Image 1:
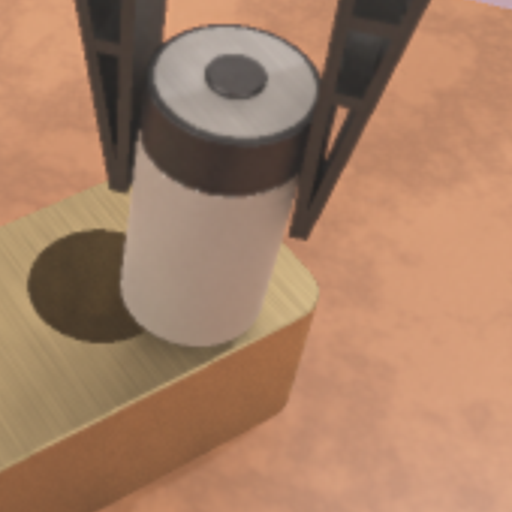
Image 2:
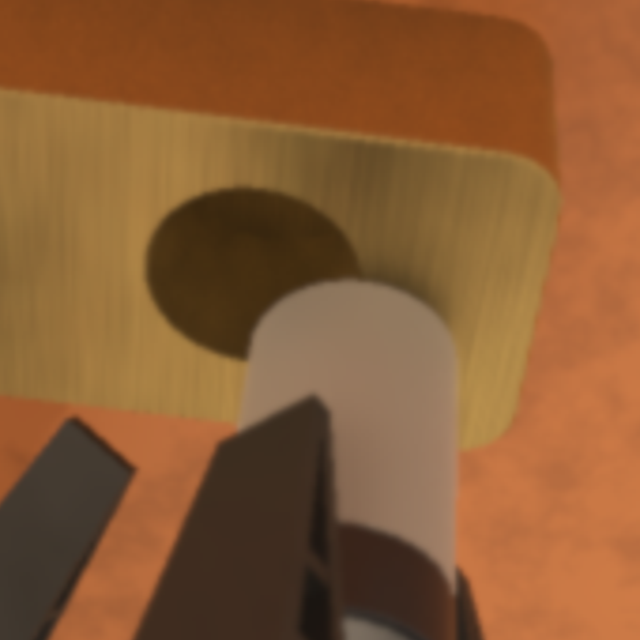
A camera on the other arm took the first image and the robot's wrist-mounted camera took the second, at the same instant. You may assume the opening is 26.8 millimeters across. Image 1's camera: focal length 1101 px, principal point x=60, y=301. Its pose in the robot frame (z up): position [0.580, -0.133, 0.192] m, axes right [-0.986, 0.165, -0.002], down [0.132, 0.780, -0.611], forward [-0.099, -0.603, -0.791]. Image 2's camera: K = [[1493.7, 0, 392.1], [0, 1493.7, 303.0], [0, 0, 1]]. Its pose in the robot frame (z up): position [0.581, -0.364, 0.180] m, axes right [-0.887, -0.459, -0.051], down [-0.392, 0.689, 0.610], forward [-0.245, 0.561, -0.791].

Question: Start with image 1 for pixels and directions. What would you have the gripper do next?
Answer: Shift the grasped cell 16.7 mm left. Then push it straight in.
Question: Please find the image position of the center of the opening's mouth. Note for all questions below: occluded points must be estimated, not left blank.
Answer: x=100, y=284
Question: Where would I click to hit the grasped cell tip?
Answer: x=192, y=288
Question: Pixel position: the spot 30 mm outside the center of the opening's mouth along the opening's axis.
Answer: x=105, y=168
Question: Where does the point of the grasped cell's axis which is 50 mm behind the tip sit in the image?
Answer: x=235, y=79
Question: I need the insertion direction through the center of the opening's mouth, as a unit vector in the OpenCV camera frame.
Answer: [0.00, 0.61, 0.79]
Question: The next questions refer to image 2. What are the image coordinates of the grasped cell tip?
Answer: x=353, y=359
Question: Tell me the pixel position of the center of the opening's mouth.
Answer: x=253, y=278
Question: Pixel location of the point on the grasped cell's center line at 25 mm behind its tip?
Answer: x=341, y=506
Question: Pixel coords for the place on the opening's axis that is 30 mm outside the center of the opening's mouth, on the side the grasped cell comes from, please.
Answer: x=218, y=447
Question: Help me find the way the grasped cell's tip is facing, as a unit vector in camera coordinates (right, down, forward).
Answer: [0.04, -0.64, 0.77]
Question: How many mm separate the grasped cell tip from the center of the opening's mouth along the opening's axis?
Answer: 1.0 mm
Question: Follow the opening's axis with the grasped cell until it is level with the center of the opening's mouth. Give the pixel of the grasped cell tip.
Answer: x=354, y=354
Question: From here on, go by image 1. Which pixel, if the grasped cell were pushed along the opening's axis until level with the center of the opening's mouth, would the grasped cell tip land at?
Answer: x=191, y=291
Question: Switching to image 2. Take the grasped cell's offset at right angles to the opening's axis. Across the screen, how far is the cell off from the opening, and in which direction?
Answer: 13.9 mm to the right
